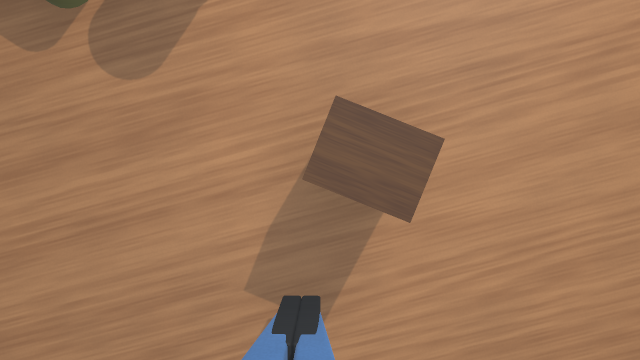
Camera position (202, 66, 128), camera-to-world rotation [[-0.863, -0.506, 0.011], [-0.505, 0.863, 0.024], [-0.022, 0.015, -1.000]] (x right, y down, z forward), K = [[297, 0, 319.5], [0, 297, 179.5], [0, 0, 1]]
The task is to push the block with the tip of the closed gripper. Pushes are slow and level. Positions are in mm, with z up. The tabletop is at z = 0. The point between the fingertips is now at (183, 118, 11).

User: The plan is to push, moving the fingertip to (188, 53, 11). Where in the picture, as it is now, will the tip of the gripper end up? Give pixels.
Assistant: (374, 164)

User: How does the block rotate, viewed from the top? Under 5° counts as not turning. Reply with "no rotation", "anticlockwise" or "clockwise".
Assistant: anticlockwise

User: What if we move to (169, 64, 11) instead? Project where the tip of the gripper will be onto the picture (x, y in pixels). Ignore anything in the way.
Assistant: (400, 213)

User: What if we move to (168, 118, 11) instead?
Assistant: (334, 330)

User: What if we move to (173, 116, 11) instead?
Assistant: (325, 319)
